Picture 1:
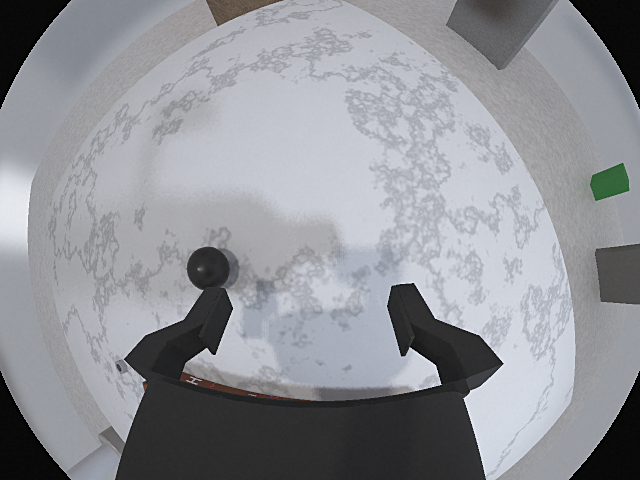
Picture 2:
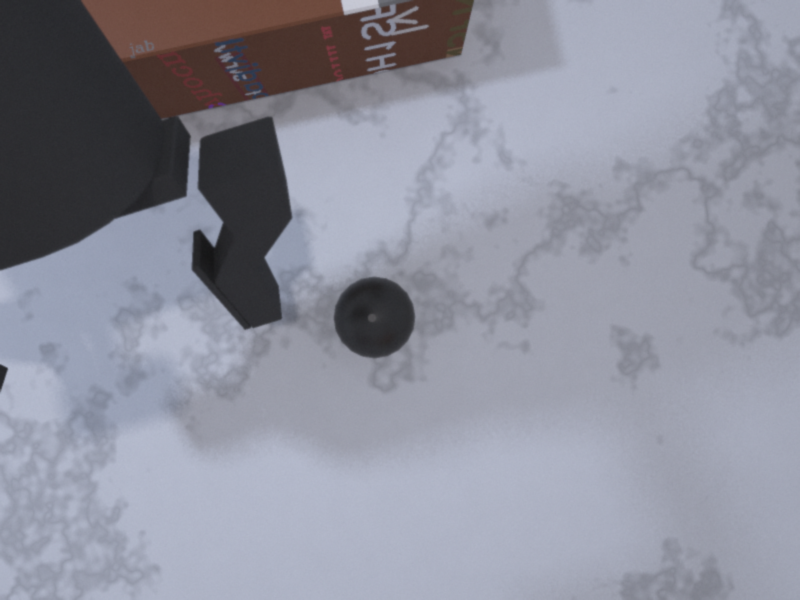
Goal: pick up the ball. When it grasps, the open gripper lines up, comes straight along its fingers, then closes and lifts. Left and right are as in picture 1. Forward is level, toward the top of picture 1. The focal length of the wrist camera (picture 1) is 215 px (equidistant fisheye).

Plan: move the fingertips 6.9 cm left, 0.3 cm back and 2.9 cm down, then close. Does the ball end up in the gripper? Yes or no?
No

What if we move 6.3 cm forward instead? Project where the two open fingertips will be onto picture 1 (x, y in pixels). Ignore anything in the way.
(234, 178) and (384, 170)

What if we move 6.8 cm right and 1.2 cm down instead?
(362, 297) and (480, 284)
